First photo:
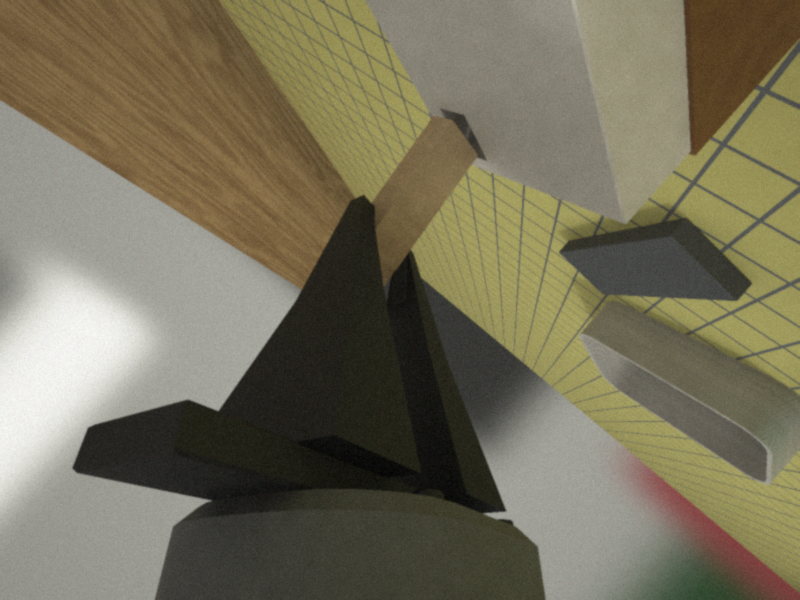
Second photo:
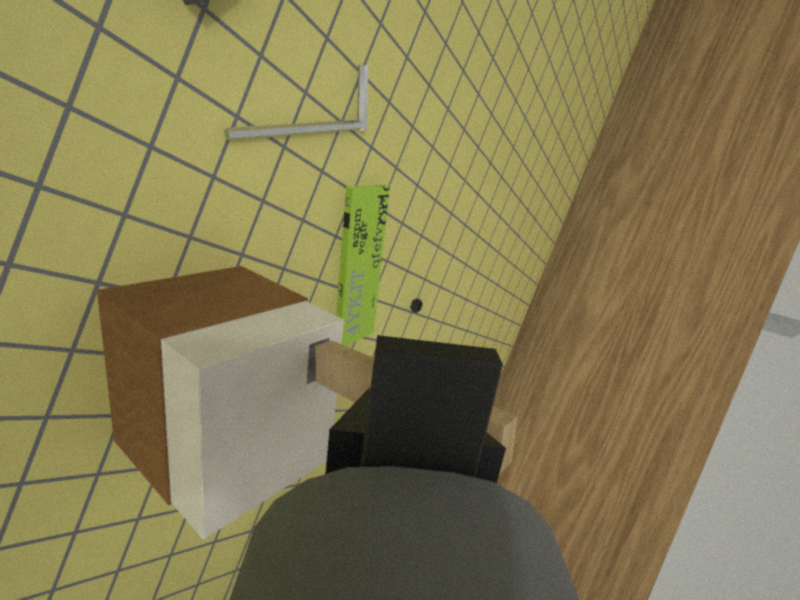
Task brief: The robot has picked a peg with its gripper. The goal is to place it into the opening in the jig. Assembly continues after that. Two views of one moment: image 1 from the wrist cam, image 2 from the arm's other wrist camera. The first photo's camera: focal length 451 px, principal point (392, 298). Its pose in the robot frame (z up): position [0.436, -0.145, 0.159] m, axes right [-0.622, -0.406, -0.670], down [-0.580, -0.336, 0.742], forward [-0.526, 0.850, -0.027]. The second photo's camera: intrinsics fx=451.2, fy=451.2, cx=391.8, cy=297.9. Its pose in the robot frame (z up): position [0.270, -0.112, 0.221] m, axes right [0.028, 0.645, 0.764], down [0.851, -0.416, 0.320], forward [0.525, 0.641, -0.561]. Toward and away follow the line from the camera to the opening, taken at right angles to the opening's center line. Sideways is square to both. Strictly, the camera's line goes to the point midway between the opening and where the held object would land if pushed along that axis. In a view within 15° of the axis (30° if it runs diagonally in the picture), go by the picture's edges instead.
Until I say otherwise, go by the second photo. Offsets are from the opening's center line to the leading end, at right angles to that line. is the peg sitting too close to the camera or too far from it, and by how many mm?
too far from the camera, 2 mm

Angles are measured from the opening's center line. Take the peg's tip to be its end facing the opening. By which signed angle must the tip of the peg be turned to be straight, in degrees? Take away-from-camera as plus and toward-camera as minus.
-6°

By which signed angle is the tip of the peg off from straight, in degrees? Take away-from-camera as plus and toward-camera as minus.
+6°

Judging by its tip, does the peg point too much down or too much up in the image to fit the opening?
down

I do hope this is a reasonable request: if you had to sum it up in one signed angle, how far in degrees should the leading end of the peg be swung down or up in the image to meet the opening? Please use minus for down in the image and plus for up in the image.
+4°

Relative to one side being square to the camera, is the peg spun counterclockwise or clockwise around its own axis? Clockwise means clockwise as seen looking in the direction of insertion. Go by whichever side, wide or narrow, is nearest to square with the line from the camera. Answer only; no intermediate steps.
Counterclockwise

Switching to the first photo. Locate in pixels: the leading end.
(456, 135)

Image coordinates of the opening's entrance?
(464, 135)

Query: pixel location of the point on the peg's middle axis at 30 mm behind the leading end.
(395, 221)

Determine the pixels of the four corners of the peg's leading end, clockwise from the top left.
(433, 115), (452, 120), (478, 155), (459, 149)

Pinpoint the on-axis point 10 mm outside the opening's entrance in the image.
(440, 161)

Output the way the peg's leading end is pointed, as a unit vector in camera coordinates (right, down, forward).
[0.58, -0.81, -0.03]

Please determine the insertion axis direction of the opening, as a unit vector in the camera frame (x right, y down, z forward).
[0.67, -0.74, 0.03]

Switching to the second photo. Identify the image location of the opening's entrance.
(318, 360)

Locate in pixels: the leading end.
(324, 361)

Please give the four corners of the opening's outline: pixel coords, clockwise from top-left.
(309, 344), (329, 337), (326, 375), (306, 384)

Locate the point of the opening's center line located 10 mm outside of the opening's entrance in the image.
(335, 371)

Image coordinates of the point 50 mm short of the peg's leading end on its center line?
(425, 407)

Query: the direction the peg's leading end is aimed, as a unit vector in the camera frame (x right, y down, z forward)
[-0.75, -0.21, 0.63]

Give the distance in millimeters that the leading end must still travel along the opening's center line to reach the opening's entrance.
1 mm

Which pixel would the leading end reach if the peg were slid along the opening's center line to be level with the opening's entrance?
(321, 360)

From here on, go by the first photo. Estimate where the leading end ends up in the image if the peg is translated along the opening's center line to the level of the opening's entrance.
(459, 132)

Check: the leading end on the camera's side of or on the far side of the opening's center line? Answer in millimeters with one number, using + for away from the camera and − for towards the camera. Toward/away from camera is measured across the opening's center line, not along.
1

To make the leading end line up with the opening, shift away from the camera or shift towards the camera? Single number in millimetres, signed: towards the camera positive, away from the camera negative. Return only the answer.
1
